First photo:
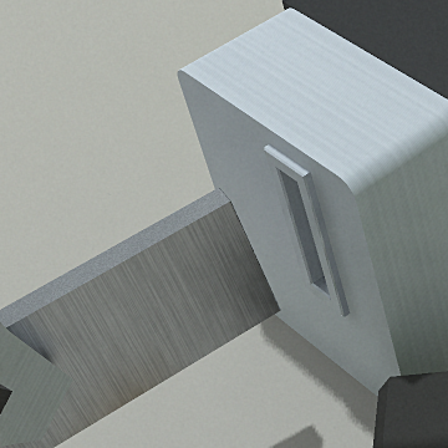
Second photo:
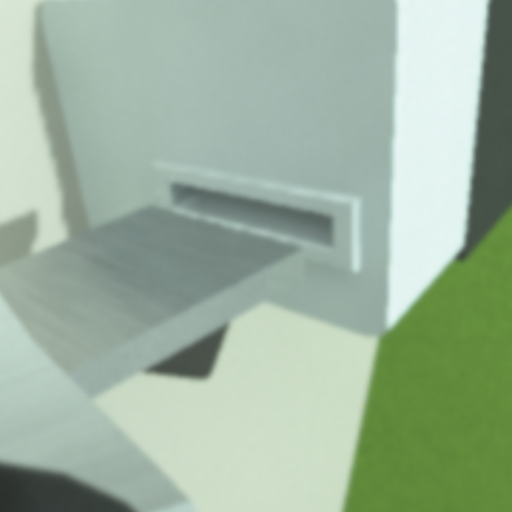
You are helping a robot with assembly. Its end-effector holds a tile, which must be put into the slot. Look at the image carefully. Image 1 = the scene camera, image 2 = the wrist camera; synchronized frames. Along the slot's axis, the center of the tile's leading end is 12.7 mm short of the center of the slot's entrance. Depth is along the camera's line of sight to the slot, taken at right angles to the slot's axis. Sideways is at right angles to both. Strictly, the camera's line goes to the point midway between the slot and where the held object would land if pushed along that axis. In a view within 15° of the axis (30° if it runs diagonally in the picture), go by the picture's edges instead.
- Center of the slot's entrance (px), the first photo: (304, 235)
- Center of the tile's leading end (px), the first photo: (251, 250)
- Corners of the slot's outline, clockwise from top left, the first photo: (277, 169), (296, 182), (329, 297), (311, 284)
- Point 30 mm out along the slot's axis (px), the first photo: (196, 307)
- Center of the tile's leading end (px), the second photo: (219, 238)
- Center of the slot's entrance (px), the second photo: (242, 212)
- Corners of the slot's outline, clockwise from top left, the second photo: (168, 181), (331, 217), (332, 249), (172, 209)
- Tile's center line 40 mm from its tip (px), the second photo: (60, 313)
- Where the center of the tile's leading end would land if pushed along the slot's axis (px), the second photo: (256, 207)
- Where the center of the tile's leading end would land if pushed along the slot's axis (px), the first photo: (295, 220)

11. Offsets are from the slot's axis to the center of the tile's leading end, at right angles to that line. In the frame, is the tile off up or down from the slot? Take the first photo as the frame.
up

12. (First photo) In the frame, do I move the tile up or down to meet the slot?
down

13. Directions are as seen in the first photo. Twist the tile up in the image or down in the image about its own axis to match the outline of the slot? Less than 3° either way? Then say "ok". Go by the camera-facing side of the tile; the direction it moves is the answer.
ok

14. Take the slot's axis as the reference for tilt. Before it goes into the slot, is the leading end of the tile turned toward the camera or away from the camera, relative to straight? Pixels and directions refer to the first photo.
toward

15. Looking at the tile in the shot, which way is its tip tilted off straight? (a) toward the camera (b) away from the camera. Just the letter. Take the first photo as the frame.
a
